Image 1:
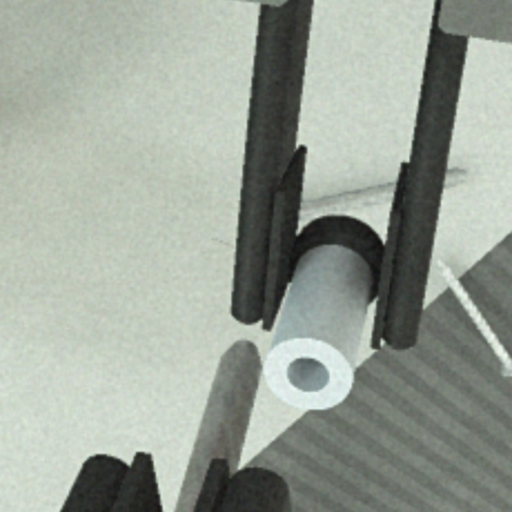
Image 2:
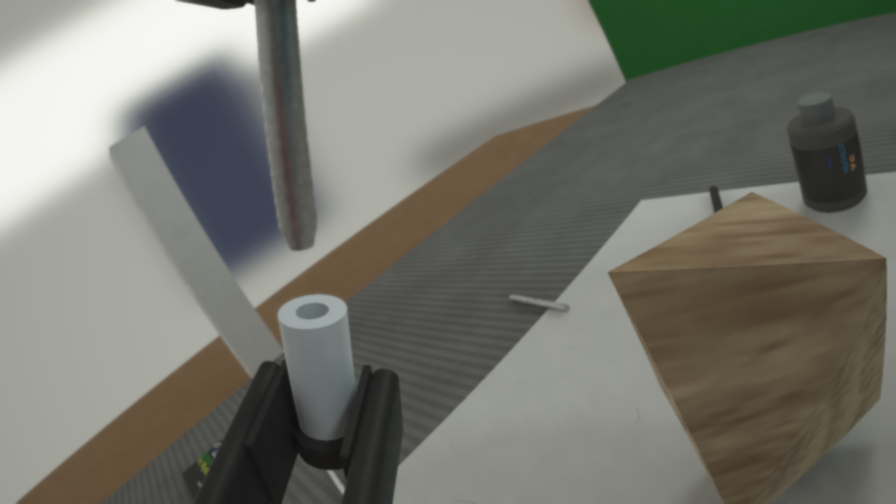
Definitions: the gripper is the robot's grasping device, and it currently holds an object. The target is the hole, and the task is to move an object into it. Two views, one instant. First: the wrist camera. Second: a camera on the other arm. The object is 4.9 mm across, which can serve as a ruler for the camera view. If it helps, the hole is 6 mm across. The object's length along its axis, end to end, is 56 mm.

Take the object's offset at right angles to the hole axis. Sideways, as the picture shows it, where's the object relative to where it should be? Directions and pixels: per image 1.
Too far left
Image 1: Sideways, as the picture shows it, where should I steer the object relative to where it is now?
Further right
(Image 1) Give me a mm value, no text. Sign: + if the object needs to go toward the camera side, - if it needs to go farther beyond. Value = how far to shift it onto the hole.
-15.3
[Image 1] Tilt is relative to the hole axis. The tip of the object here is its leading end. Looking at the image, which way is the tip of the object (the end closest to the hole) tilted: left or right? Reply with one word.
left
